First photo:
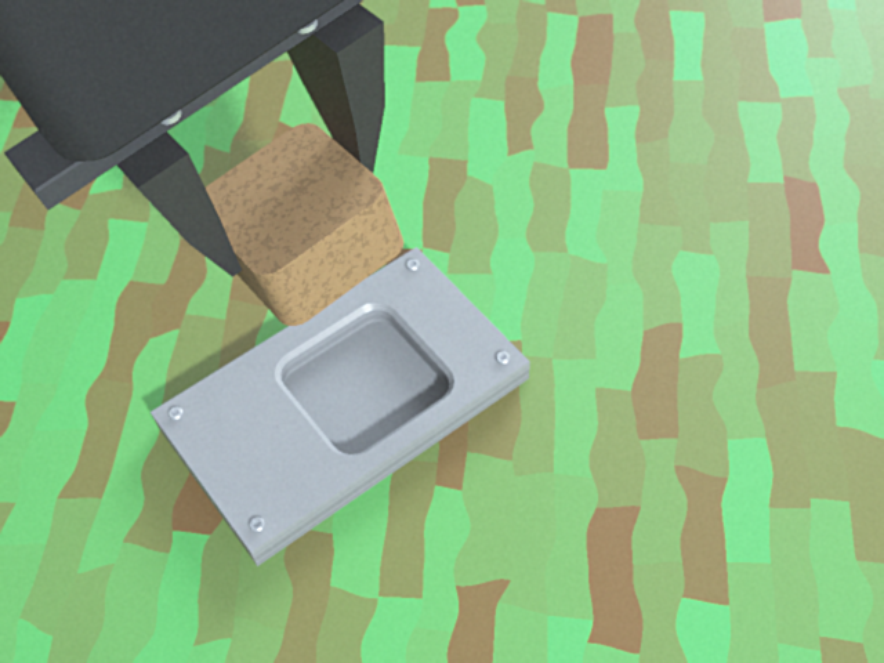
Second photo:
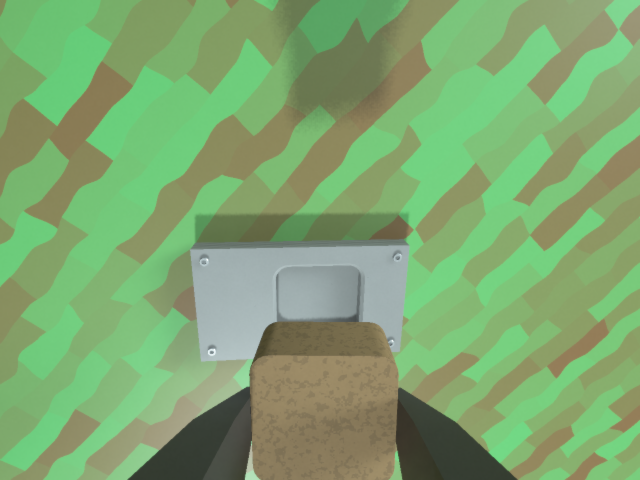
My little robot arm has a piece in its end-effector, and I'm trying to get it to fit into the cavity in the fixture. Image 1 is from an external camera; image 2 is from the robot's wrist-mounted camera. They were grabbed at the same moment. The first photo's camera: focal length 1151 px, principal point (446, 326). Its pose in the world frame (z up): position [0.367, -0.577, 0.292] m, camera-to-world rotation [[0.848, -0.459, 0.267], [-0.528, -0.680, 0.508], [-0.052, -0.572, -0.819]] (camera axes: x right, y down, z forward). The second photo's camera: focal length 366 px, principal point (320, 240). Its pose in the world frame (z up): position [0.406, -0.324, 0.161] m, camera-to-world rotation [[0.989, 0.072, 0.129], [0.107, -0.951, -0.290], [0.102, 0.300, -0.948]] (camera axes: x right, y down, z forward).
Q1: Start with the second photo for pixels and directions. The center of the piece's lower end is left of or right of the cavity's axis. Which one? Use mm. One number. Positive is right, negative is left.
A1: -3
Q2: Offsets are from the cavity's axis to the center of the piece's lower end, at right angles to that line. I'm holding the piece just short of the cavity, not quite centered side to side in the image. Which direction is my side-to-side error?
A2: Leftward.
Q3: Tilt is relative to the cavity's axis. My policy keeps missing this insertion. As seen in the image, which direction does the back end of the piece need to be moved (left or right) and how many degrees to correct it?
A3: Right, 5 degrees
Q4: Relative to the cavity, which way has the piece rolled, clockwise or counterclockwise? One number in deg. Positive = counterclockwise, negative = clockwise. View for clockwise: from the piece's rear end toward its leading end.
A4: 0
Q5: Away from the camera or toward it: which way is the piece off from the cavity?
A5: toward
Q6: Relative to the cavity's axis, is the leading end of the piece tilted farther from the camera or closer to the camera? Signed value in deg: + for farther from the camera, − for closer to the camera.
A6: 8
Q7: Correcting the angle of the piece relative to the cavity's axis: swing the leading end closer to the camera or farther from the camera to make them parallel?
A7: Closer
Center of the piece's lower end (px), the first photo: (312, 248)
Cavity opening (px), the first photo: (363, 376)
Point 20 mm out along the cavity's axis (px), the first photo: (356, 337)
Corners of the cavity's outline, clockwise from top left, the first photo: (271, 368), (379, 300), (457, 384), (346, 459)
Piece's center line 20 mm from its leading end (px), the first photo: (286, 196)
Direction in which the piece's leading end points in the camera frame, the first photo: [0.21, 0.58, 0.79]
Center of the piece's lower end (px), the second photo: (323, 378)
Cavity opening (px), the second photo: (318, 306)
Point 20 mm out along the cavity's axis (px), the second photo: (323, 329)
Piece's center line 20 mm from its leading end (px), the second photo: (323, 421)
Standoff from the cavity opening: 57 mm
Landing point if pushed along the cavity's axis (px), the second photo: (309, 295)
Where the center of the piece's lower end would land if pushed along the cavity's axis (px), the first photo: (340, 371)
